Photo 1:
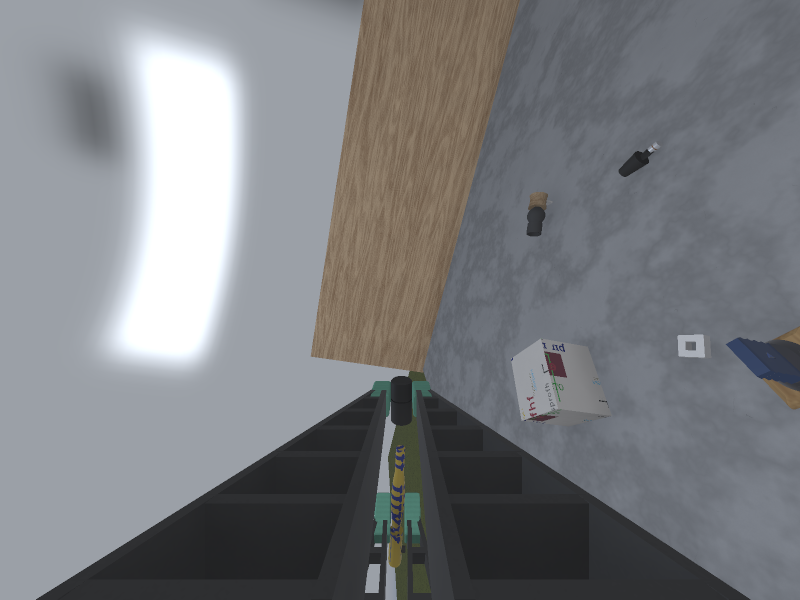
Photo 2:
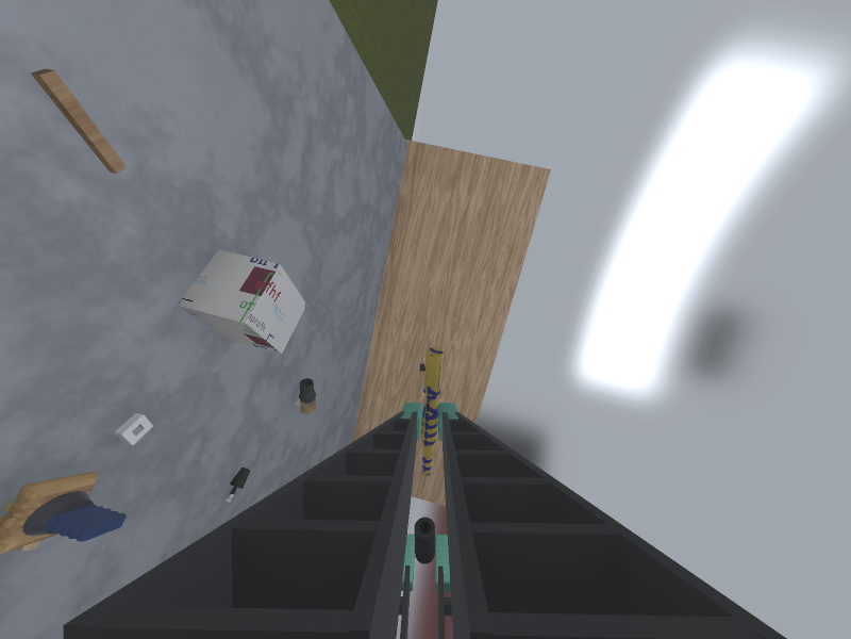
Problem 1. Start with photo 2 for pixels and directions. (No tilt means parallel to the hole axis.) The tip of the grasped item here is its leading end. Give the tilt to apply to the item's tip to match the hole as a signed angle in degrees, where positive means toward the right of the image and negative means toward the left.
+3°
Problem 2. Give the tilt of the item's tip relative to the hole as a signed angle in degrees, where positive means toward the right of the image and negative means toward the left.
-3°
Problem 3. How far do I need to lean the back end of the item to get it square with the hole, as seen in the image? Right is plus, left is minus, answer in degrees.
-3°
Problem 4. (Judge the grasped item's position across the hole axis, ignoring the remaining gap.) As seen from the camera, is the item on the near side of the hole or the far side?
far
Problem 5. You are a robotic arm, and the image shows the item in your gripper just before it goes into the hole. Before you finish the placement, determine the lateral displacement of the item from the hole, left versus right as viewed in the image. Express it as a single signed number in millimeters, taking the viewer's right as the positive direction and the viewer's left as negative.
+1.2 mm
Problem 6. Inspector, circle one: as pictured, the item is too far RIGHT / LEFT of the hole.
Right
